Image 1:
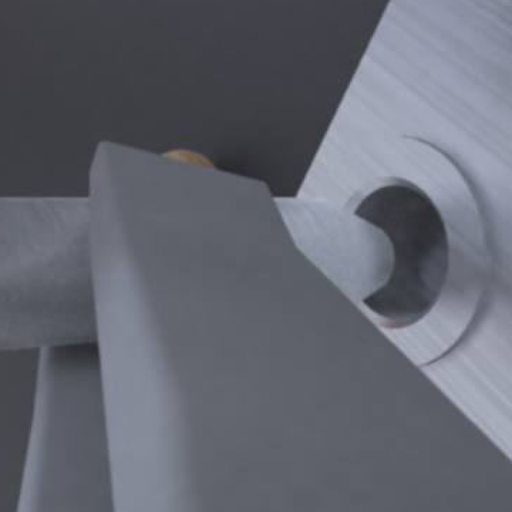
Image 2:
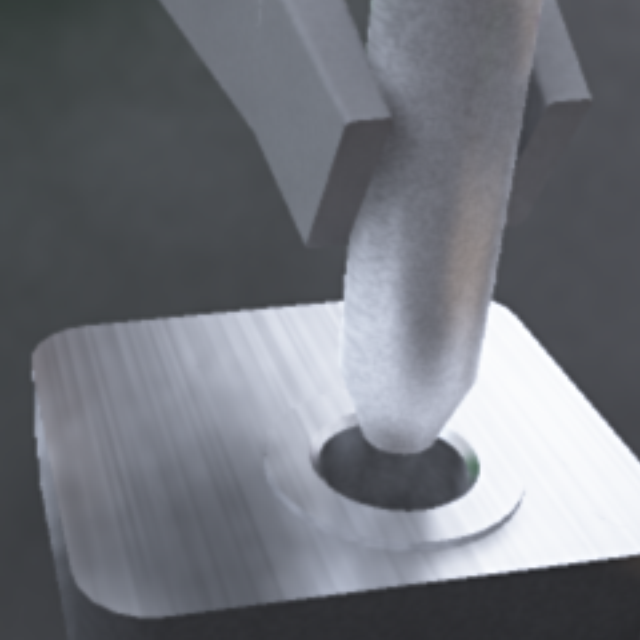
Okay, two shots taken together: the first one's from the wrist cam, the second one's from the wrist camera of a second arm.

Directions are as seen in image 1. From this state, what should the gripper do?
It's lined up and straight, so slide it straight in.
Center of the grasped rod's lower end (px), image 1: (369, 257)
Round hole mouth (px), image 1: (387, 252)
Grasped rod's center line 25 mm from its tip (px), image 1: (235, 263)
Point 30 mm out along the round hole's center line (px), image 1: (227, 260)
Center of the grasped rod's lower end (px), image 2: (398, 432)
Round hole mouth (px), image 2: (393, 457)
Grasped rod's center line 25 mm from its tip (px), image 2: (420, 264)
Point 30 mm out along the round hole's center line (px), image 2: (421, 257)
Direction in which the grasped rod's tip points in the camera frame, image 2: [0.01, 0.82, 0.58]
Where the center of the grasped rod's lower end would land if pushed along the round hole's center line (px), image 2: (395, 455)
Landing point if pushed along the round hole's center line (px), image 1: (388, 257)
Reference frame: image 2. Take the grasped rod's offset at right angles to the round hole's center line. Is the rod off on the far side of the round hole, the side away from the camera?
Yes
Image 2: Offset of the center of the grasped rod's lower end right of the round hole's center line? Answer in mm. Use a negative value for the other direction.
0.2
